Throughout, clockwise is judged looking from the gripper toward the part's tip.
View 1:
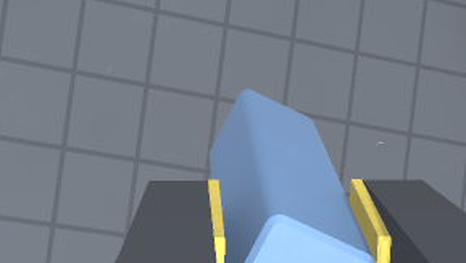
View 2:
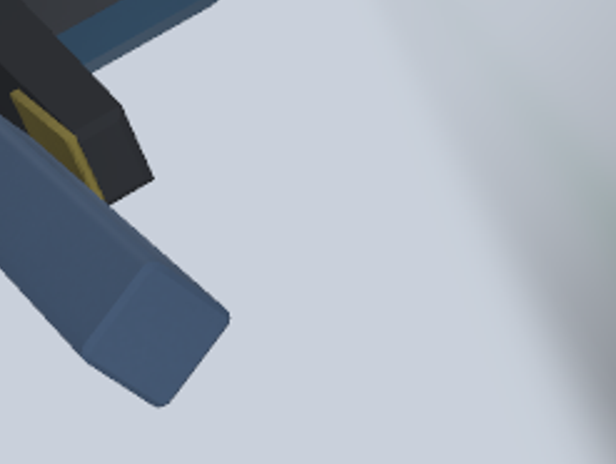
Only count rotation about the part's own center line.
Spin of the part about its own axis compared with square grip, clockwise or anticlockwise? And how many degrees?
Clockwise, 26.0 degrees
